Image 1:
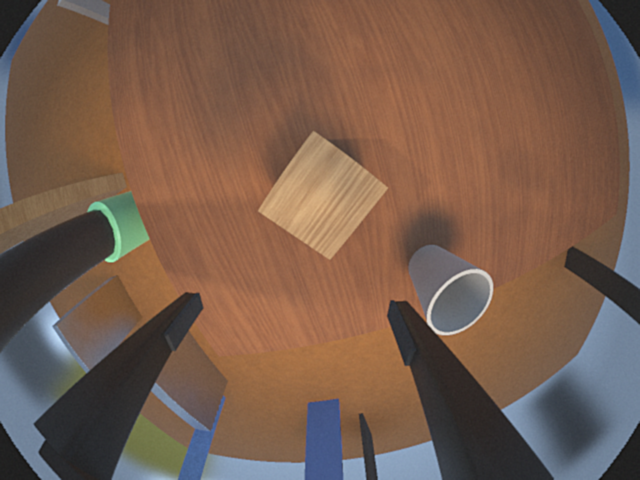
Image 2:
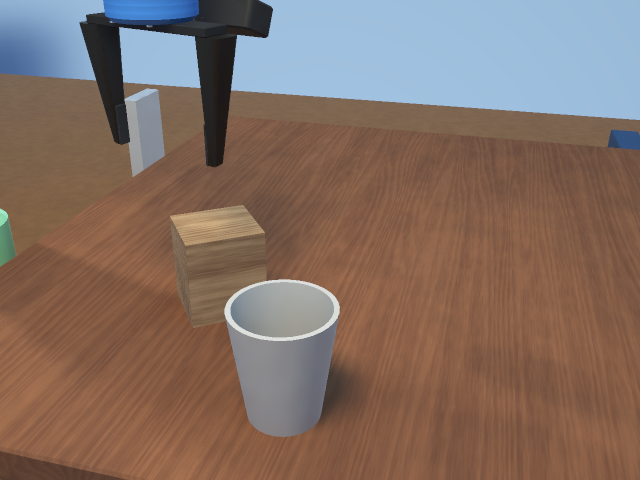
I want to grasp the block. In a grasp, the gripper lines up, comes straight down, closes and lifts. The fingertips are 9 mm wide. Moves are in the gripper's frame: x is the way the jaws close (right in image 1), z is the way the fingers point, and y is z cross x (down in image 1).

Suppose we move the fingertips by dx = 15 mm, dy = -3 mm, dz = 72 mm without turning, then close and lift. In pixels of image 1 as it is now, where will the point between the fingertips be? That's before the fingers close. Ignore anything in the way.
(324, 243)

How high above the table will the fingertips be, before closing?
72 mm

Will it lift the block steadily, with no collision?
No.

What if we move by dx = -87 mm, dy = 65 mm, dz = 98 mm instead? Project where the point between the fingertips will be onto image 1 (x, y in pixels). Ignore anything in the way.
(220, 294)

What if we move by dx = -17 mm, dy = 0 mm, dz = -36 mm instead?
(228, 368)

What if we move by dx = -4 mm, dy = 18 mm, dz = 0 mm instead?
(283, 336)
